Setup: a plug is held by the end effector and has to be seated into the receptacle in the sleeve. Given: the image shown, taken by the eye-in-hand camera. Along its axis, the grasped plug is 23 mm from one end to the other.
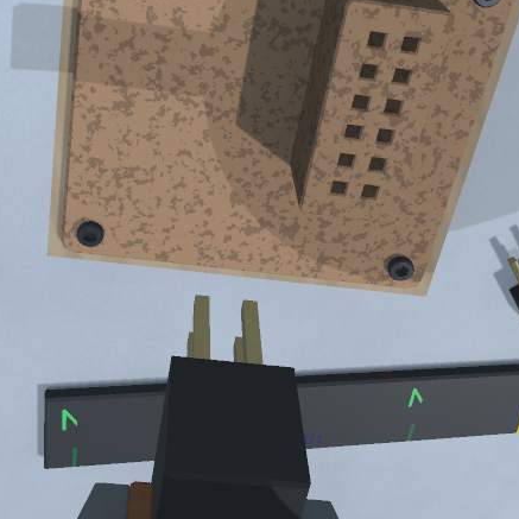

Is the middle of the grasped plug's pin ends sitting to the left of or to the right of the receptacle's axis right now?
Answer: left

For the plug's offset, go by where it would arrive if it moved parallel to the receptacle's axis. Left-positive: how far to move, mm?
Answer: -28.1 mm

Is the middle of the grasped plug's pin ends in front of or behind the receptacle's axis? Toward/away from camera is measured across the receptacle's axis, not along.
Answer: behind

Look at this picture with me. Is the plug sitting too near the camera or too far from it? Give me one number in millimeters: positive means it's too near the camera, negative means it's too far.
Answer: -10.0 mm

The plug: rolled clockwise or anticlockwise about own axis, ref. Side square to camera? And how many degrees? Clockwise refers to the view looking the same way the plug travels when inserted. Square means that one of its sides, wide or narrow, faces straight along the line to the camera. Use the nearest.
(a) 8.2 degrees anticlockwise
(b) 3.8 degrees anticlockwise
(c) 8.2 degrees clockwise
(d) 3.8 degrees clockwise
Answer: c

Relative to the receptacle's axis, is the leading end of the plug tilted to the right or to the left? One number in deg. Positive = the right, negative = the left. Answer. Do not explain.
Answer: 0.0

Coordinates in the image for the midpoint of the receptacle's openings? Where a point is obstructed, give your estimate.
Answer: (373, 119)

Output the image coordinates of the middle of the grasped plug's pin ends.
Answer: (208, 391)

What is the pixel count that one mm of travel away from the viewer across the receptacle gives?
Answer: 5.8

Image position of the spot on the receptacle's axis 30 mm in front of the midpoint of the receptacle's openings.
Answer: (428, 236)

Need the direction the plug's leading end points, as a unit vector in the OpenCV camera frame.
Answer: [-0.03, -0.40, 0.91]

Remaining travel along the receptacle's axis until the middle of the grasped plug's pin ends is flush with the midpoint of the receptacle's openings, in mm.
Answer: 37.0 mm

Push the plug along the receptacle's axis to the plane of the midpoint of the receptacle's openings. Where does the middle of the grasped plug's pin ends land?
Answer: (208, 209)

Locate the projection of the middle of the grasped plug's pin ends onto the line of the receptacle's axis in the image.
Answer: (447, 276)
